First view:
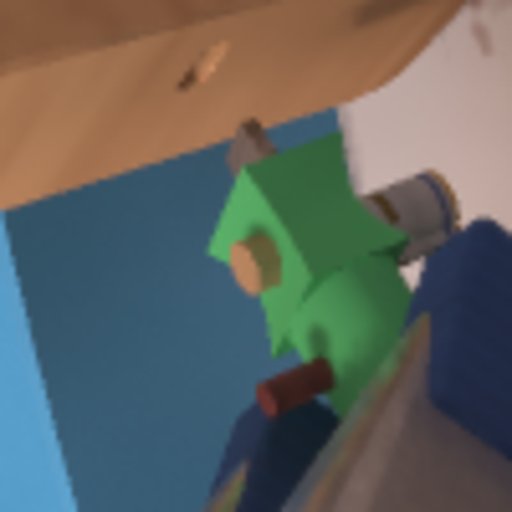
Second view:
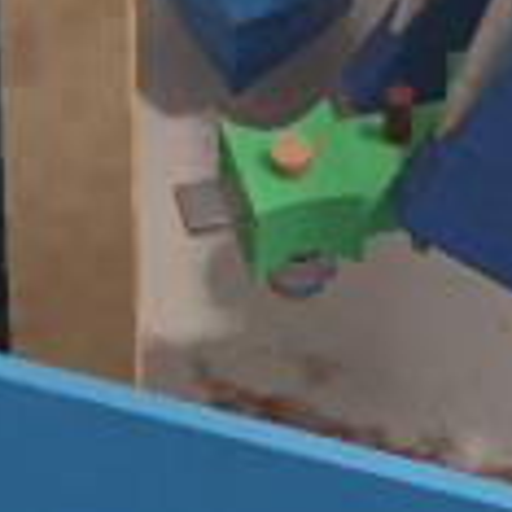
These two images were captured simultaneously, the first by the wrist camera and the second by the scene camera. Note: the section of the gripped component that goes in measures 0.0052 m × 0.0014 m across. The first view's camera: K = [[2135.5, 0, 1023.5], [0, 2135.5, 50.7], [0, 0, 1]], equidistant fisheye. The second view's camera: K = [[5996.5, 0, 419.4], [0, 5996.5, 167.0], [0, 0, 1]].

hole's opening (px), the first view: (203, 67)
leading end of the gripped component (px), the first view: (240, 139)
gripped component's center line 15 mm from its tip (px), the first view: (348, 311)
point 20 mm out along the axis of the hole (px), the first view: (334, 316)
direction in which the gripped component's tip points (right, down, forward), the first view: [-0.60, -0.77, 0.22]
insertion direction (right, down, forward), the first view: [-0.53, -0.84, 0.14]
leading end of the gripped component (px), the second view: (181, 211)
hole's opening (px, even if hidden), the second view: (116, 182)
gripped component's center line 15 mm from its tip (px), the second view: (355, 178)
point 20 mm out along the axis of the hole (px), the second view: (356, 160)
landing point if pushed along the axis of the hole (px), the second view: (120, 217)
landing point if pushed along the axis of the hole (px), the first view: (209, 78)
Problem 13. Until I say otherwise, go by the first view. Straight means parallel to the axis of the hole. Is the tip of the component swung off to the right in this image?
No.
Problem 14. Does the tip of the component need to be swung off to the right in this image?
Yes.
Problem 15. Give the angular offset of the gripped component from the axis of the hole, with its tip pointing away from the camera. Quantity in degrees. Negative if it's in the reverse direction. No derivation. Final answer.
7
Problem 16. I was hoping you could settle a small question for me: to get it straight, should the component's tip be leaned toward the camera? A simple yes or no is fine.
Yes
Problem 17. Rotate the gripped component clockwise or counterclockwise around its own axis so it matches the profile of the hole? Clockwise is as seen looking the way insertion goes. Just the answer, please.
clockwise
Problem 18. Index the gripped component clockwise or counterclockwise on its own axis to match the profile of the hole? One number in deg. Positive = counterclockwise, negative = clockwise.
-6
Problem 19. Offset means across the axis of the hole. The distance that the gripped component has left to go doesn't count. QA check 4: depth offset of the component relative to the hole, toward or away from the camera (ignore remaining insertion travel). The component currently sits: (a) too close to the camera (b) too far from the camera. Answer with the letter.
b
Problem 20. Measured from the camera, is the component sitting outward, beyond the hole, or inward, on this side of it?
Outward
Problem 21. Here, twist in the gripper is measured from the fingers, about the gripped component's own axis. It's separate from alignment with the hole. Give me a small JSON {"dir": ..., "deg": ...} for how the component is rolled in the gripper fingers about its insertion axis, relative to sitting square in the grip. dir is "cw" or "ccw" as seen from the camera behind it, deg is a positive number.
{"dir": "ccw", "deg": 20}
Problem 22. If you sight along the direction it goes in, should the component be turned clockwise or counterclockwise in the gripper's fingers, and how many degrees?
Clockwise, 20 degrees
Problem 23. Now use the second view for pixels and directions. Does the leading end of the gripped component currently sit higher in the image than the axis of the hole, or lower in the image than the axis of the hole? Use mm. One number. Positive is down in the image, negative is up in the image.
2.9
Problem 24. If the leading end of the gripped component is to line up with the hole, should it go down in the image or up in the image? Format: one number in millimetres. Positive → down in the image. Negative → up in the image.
-2.9
